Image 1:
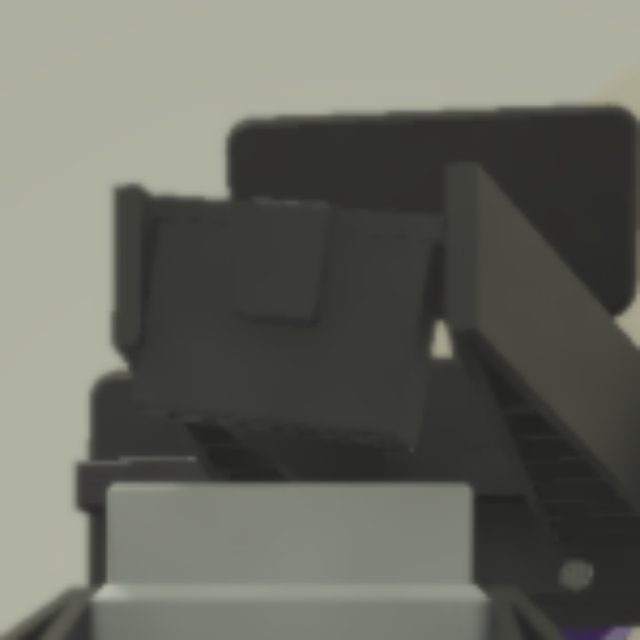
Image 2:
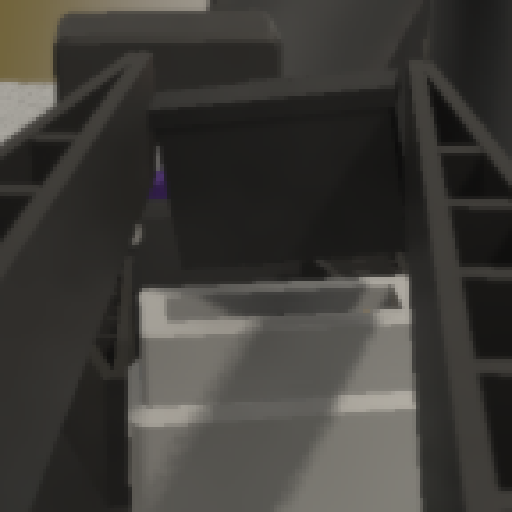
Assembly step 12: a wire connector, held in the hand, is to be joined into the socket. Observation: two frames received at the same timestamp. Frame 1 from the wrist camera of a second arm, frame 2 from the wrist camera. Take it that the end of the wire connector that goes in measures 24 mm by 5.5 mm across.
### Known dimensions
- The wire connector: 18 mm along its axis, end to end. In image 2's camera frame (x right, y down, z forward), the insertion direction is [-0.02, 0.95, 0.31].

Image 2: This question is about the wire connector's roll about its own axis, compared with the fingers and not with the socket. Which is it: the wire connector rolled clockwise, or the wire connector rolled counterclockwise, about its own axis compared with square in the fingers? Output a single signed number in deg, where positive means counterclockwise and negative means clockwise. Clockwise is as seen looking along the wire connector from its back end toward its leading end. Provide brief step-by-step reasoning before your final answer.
Across its leading end, its midline runs from (188, 260) to (410, 242)
Square in the fingers, that would run from (186, 265) to (411, 237)
So it's rolled about 6° clockwise
Final answer: -6
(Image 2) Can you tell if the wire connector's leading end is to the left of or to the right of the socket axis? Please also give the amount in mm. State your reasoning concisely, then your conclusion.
Leading end at (298, 251), socket at (283, 302)
Gap along the axis ≈ 5.2 mm
Pushed straight in, it lands at (298, 296)
Its miss has a component of 14.4 px right
Scale that way ≈ 9.42 px/mm
Offset = 14.4 / 9.42 = 1.5 mm
Final answer: Right, 1.5 mm
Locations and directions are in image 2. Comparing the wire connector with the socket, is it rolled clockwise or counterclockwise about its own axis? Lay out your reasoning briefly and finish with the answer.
Across its leading end, its midline runs from (188, 260) to (410, 242)
Matched to the socket, that would run from (185, 273) to (408, 229)
So it's rolled about 16° clockwise
Final answer: Clockwise
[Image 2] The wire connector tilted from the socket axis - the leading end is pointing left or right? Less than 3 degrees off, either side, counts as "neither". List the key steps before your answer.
Leading end at (298, 251)
10 mm back along its center line: (283, 163)
If it were straight, that would be at (299, 161)
The difference has a component of 15.4 px left
At about 9.71 px/mm, that's 15.4 / 9.71 = 1.6 mm
Its back end leans asin(1.6 / 10) = 9° that way, so its leading end points right
Final answer: Right
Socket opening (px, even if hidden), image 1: (294, 491)
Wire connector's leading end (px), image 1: (272, 428)
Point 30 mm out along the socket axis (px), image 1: (294, 137)
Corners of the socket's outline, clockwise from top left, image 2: (164, 296), (392, 285), (403, 308), (166, 322)
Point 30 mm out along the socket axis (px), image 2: (284, 24)
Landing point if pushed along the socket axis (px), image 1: (272, 489)
